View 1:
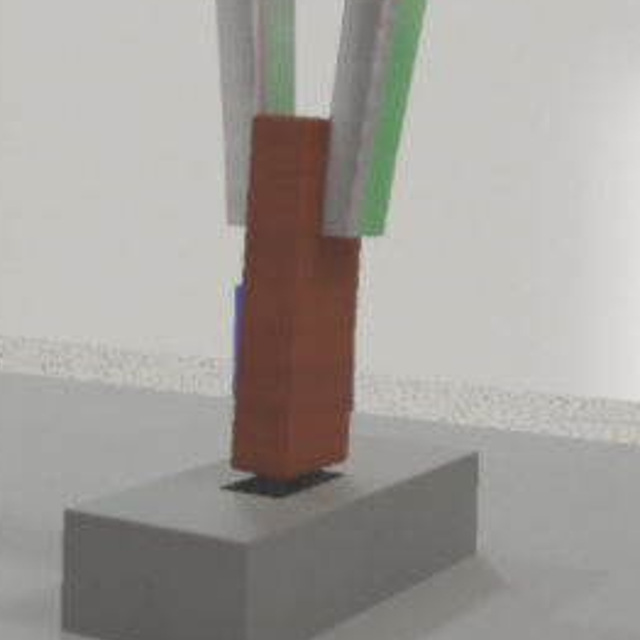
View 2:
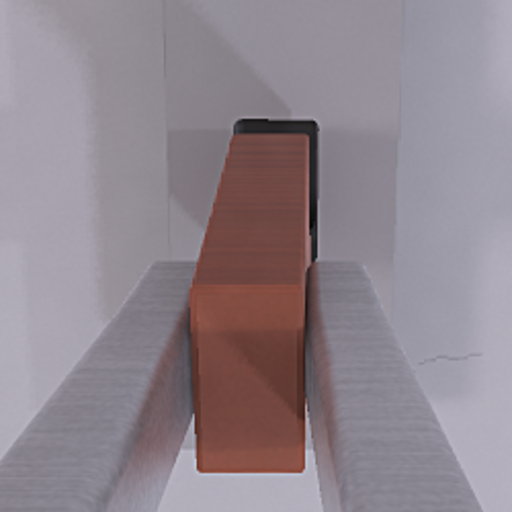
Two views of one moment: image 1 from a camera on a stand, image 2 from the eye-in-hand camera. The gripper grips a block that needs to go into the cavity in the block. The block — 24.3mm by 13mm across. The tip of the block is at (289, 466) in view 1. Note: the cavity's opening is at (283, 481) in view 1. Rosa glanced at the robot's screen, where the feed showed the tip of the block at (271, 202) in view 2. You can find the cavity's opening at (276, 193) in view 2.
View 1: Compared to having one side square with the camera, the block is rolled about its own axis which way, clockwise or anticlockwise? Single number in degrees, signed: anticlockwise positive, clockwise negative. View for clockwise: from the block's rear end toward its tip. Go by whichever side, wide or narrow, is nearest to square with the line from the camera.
-30.3

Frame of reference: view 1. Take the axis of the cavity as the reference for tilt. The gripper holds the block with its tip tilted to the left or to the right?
The tip is tilted to the left.

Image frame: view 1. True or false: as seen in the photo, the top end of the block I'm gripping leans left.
False

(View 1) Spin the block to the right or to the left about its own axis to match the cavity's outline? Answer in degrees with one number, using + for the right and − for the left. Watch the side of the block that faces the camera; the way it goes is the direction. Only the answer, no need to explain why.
-0.9

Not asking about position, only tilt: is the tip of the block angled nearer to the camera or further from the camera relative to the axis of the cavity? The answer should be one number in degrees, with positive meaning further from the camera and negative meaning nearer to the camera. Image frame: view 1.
-1.1

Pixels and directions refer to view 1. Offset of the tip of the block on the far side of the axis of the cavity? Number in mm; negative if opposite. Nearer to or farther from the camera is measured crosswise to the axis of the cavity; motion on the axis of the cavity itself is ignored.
0
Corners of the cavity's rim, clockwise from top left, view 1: (215, 488), (287, 464), (348, 474), (279, 499)
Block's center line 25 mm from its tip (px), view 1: (297, 338)
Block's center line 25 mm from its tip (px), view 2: (264, 254)
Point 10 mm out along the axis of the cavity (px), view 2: (275, 209)
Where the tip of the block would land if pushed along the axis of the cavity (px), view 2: (271, 198)
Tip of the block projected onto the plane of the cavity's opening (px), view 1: (289, 480)
